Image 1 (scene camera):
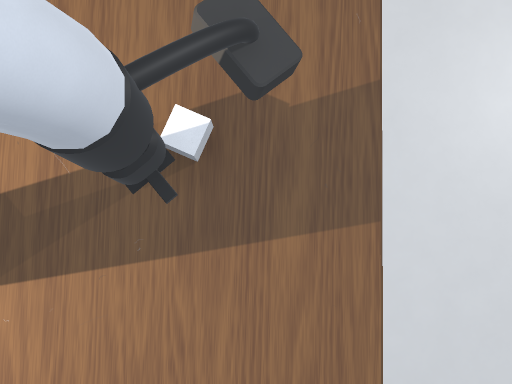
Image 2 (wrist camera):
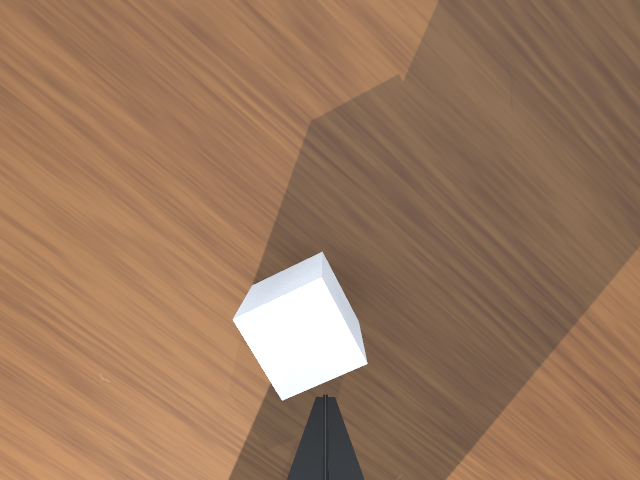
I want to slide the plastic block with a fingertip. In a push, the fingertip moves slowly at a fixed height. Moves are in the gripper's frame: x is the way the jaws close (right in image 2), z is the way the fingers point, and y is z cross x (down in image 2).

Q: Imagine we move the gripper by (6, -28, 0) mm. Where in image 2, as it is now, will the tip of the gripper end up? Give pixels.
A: (341, 341)

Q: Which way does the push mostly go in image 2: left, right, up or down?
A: up

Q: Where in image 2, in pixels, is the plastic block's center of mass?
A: (303, 320)

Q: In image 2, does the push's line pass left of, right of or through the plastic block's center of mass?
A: Right of it

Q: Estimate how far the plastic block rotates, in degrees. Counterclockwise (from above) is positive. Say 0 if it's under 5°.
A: 23

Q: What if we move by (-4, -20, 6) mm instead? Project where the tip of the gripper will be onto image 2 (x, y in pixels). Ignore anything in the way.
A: (314, 352)

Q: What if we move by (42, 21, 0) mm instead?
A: (434, 454)

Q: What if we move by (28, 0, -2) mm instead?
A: (401, 411)

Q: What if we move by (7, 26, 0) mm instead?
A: (344, 464)

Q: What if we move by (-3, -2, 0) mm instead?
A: (317, 403)
